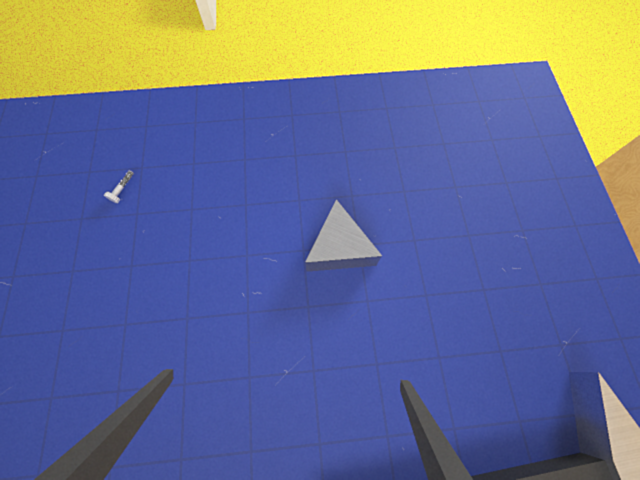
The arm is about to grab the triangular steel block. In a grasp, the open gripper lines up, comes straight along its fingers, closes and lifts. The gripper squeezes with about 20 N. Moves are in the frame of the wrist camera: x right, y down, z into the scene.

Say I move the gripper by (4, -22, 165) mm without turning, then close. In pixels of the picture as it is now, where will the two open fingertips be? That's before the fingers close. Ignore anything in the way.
(267, 265) and (356, 269)

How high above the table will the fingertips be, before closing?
8 mm

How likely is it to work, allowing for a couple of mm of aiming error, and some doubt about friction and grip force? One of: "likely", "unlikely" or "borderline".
unlikely

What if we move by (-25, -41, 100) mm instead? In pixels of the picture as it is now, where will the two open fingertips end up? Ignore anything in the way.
(203, 242) and (320, 247)

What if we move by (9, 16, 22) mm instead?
(222, 393) and (410, 402)
